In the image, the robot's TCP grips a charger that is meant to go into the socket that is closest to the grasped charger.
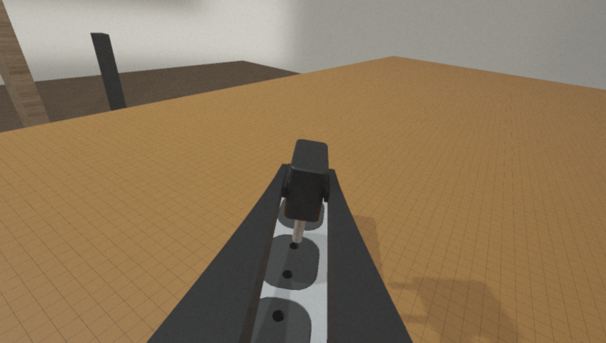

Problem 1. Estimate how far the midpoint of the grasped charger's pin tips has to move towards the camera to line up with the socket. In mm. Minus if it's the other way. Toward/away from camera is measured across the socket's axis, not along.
1
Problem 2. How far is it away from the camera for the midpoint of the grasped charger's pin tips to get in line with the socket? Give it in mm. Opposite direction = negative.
-1
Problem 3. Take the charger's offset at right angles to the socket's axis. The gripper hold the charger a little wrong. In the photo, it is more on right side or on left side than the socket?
Right side
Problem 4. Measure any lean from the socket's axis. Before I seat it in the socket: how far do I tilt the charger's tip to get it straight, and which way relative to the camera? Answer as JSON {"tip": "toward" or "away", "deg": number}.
{"tip": "away", "deg": 3}
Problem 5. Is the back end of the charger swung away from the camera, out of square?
Yes
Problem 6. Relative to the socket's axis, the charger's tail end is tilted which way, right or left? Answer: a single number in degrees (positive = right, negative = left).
3
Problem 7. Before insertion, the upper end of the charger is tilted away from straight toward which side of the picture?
Right
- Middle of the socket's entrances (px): [291, 259]
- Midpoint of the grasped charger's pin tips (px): [298, 226]
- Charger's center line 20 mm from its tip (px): [304, 190]
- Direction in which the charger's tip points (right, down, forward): [-0.15, 0.88, 0.45]
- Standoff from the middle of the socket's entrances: 21 mm
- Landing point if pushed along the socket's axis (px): [295, 258]
